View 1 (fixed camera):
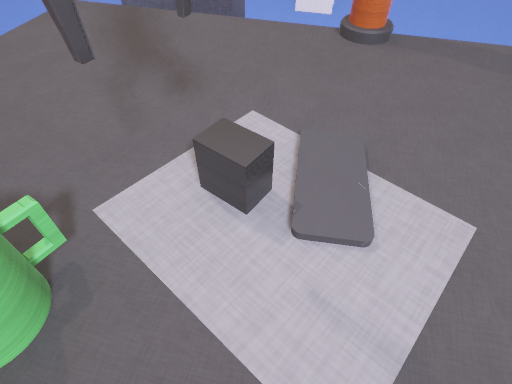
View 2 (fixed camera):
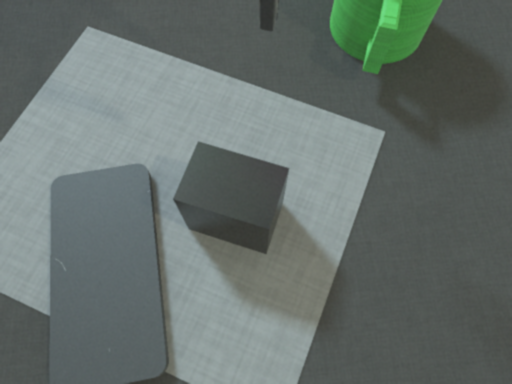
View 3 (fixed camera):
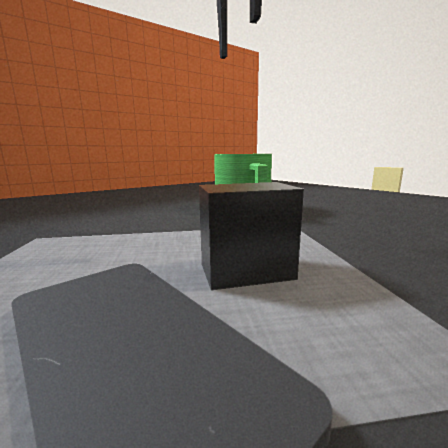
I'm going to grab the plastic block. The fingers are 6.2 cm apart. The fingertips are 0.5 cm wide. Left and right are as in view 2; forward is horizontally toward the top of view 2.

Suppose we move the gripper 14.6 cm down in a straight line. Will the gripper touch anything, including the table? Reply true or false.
true
